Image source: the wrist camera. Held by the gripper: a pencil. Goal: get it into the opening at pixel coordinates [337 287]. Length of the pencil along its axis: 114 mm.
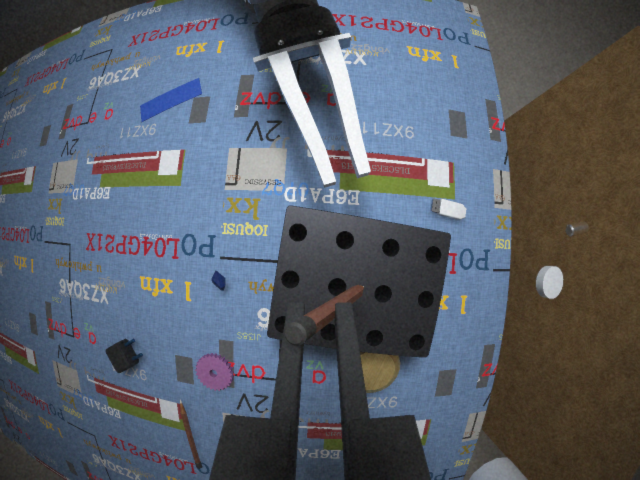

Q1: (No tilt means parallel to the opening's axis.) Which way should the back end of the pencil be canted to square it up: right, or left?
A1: It should be canted right.

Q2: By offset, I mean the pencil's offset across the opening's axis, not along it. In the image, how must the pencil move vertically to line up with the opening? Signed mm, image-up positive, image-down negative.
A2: -4.0 mm

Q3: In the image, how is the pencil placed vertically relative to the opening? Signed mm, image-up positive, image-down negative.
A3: +4.0 mm

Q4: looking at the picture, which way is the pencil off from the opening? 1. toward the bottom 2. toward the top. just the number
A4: 2

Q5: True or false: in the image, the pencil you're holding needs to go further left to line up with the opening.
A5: True

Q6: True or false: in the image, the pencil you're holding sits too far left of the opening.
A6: False

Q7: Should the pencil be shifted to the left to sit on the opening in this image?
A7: Yes
